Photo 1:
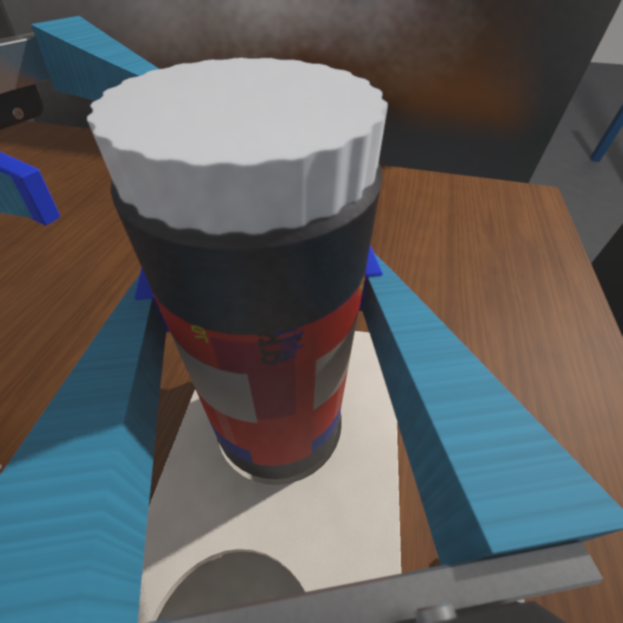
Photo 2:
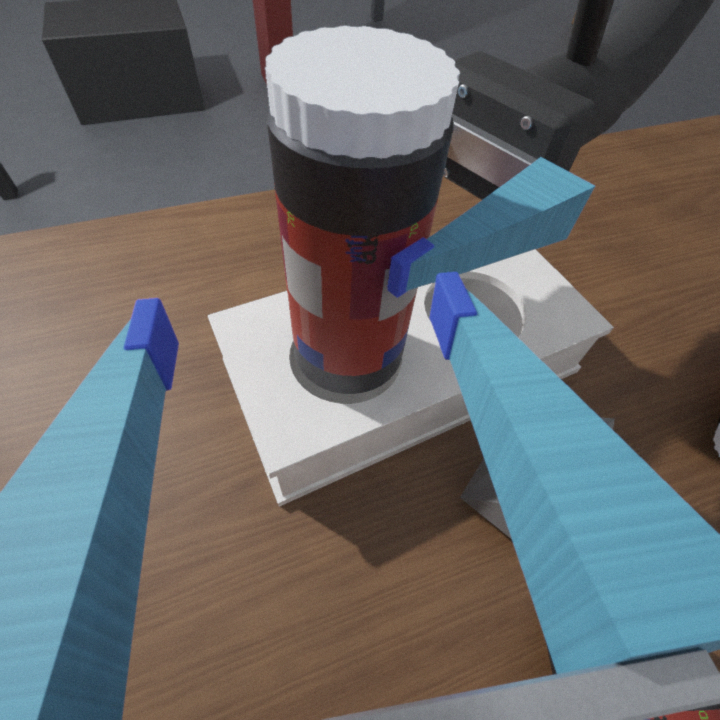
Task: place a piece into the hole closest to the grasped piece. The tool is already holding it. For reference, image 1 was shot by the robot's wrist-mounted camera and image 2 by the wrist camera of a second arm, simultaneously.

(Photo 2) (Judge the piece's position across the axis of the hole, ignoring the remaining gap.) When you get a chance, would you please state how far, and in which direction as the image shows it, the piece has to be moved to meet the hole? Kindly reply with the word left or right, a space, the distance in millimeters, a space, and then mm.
left 1.4 mm
